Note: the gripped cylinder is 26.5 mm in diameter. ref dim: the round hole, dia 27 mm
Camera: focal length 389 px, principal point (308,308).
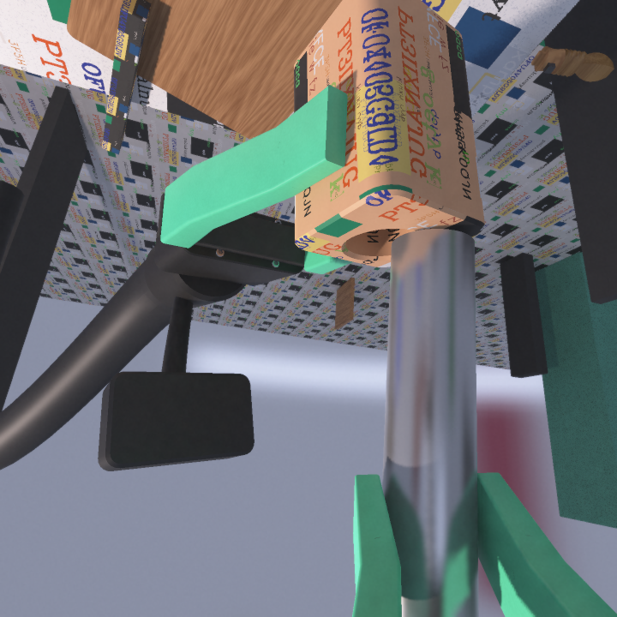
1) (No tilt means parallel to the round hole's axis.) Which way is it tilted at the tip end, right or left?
right

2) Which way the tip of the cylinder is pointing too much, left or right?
It points too much to the right.

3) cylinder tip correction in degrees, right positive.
-5.4

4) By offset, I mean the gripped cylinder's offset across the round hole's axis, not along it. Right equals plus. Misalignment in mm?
15.4 mm

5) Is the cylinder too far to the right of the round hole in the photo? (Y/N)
Y
